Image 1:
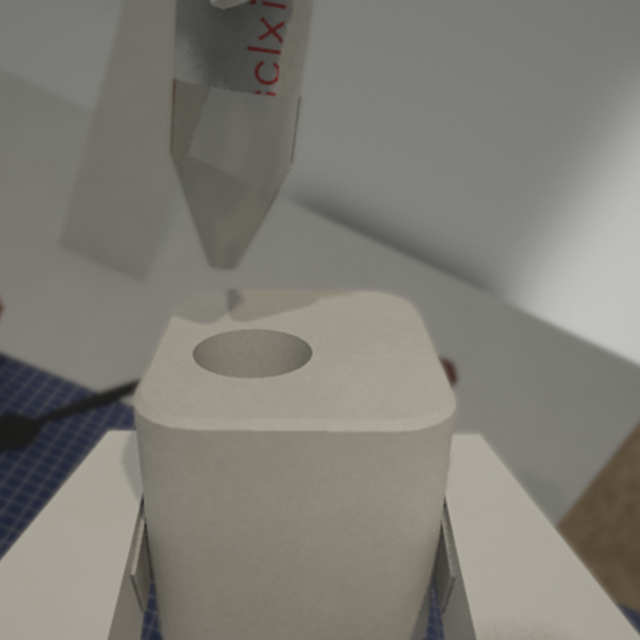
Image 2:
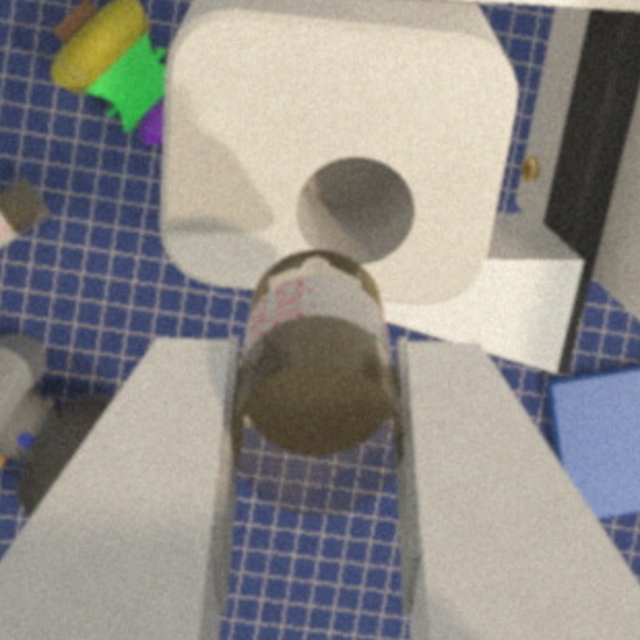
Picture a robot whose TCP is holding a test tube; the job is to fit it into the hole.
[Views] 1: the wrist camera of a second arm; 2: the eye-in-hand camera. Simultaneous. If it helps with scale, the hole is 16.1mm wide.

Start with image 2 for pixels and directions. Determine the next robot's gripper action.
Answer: Swing the test tube's tail end 7 deg farther from the camera, pivoting on its tip. Move the test tube 5 mm right and 3 mm closer to the camera. Then push it straight in.
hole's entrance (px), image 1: (252, 351)
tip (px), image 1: (222, 265)
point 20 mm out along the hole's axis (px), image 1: (249, 201)
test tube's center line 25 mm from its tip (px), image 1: (240, 60)
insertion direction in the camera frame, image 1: [-0.02, 0.89, 0.46]
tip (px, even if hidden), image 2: (316, 271)
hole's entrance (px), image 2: (355, 212)
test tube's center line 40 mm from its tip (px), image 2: (317, 418)
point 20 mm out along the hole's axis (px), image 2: (359, 280)
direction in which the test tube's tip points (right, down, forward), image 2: [-0.02, -0.36, 0.93]
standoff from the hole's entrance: 10 mm
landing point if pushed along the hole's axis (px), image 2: (316, 236)
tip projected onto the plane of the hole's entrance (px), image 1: (225, 337)
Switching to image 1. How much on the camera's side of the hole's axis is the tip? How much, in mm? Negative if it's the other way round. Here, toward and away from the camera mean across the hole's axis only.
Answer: -5
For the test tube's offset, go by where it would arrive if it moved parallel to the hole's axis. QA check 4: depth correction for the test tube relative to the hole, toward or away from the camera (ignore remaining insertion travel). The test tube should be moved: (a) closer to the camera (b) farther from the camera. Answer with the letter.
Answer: a
